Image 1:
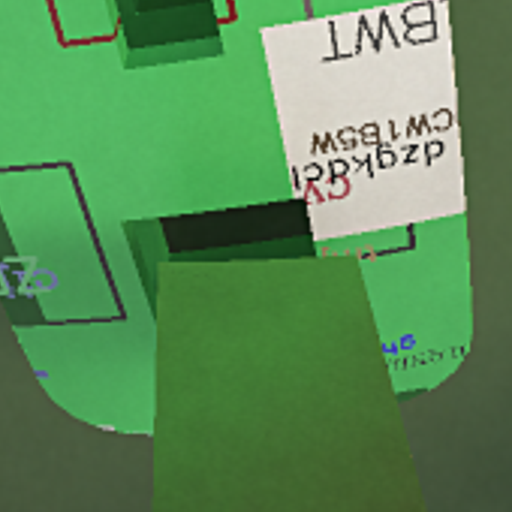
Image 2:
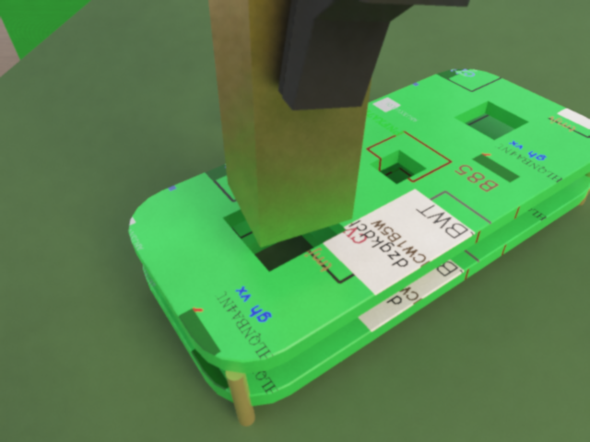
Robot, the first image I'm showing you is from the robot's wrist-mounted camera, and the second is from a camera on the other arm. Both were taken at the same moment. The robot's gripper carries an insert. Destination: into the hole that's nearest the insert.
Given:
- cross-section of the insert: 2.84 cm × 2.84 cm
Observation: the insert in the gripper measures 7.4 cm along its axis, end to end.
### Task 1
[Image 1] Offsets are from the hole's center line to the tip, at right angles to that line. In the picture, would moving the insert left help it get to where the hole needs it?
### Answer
Yes
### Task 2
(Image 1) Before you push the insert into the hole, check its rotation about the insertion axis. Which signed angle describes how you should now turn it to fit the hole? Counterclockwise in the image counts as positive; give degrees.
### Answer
+11°
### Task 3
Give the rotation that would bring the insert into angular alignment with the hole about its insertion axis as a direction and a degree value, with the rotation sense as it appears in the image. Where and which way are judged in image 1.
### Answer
anticlockwise 11 deg
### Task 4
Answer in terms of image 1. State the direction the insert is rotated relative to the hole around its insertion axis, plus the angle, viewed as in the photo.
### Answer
clockwise, 11°
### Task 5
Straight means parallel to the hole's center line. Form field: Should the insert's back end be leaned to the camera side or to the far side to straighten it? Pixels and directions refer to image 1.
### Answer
The back end should be leaned 3° to the far side.
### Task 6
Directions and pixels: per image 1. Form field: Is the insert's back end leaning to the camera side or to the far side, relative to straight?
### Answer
The back end leans 3° to the camera side.
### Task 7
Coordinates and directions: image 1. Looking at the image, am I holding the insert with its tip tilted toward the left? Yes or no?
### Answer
Yes
